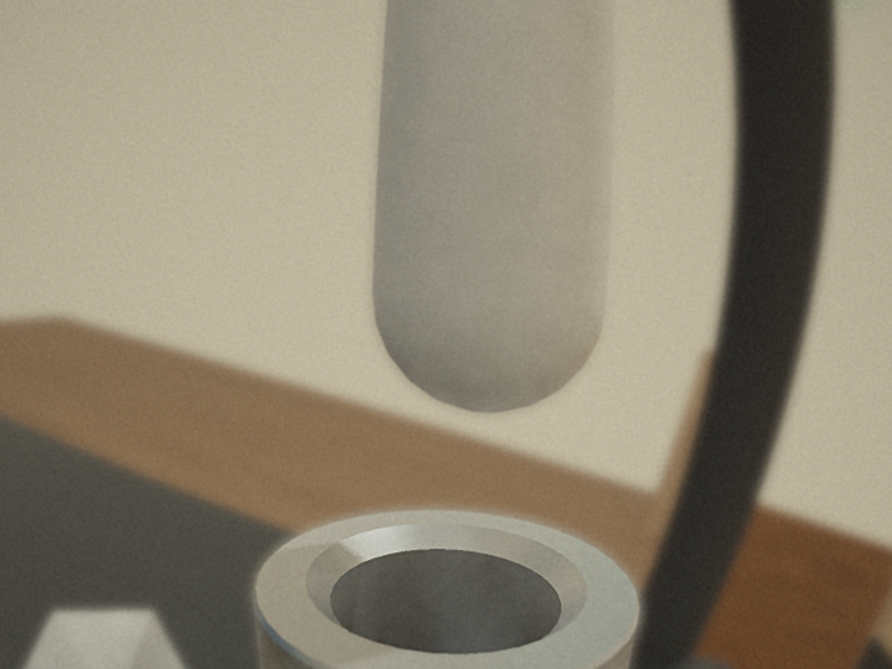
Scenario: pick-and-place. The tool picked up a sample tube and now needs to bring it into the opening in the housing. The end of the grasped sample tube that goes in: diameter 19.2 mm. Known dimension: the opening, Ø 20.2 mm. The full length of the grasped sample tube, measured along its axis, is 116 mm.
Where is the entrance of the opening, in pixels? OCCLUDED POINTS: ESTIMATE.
[447, 575]

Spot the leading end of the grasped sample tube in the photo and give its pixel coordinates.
[483, 409]

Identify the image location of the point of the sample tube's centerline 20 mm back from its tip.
[495, 168]

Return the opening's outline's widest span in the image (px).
235

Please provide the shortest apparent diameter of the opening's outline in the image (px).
107

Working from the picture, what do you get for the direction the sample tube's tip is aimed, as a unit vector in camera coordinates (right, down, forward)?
[-0.04, 0.96, 0.26]

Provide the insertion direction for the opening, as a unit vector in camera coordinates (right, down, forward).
[-0.04, 0.96, 0.26]

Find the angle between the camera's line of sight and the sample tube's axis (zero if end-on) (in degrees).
79

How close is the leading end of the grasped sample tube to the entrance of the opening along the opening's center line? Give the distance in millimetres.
14.1 mm

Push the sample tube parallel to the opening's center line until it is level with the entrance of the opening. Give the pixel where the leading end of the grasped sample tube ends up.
[474, 563]

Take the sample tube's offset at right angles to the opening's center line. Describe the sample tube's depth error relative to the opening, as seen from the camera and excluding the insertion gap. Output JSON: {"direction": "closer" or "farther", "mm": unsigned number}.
{"direction": "farther", "mm": 2.9}
